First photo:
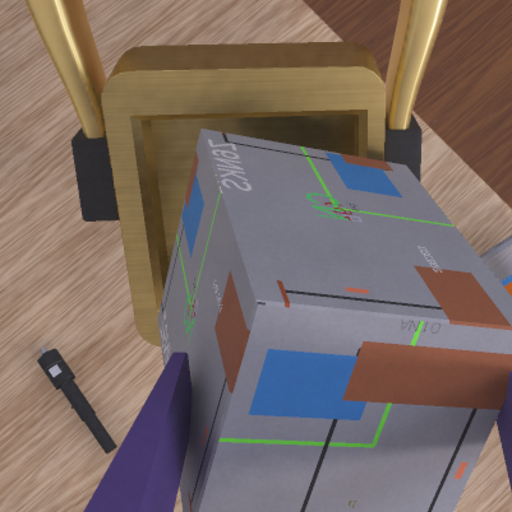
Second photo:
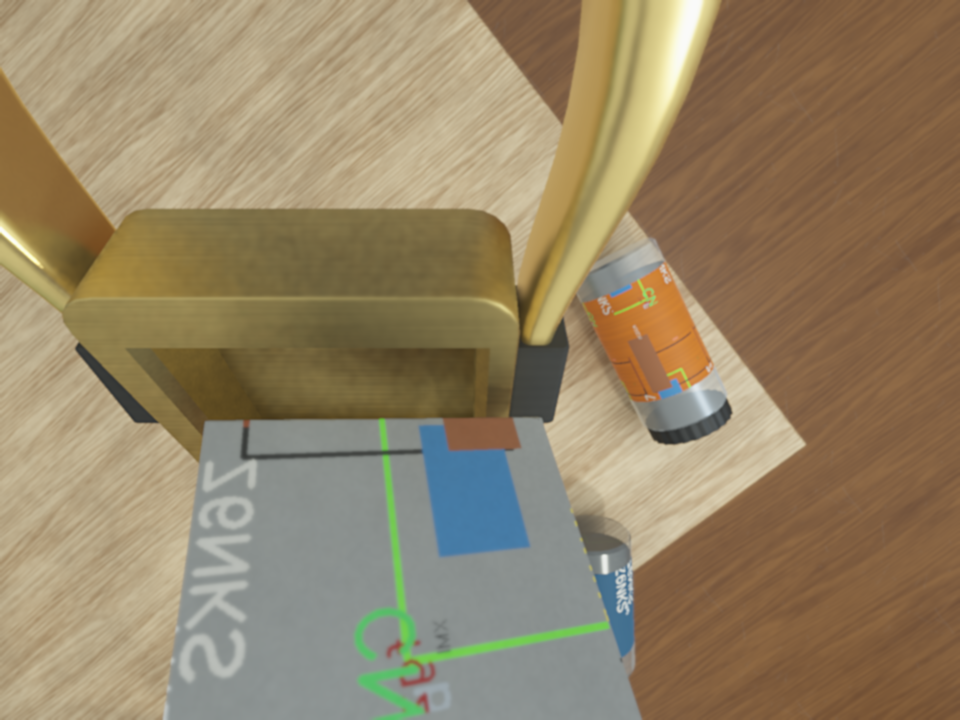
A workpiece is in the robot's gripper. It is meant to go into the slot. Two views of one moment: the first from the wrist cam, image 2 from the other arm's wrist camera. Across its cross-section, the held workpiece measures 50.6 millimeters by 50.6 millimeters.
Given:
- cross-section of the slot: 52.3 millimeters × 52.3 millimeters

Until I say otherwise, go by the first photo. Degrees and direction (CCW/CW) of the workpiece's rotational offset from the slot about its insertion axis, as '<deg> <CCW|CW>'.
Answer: 17.0 CW
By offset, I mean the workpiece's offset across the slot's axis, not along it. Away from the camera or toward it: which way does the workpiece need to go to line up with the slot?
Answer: toward
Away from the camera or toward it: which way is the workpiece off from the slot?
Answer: away
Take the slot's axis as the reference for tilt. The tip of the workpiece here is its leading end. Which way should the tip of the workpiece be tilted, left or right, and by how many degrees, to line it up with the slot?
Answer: Right, 11.1 degrees
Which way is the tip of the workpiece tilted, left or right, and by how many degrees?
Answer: Left, 11.1 degrees
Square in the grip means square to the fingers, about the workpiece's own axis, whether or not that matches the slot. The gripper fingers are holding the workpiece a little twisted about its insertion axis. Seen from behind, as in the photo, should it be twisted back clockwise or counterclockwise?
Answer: Counterclockwise
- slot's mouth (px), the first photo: [256, 216]
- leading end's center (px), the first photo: [280, 241]
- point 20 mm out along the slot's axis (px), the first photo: [254, 256]
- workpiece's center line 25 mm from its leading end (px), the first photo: [303, 295]
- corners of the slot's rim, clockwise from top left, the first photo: [139, 123], [359, 117], [357, 297], [163, 305]
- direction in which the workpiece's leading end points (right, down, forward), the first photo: [-0.26, -0.48, 0.84]
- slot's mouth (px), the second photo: [343, 436]
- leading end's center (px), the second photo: [368, 488]
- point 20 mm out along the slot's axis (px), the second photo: [326, 537]
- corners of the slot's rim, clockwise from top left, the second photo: [143, 355], [476, 355], [472, 488], [256, 488]
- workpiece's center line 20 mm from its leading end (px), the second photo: [377, 602]
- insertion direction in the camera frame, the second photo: [0.00, -0.80, 0.60]
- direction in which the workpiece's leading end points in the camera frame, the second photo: [-0.19, -0.78, 0.59]
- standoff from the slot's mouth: 10.4 mm
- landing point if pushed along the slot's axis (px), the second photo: [374, 439]
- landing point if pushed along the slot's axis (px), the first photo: [280, 220]
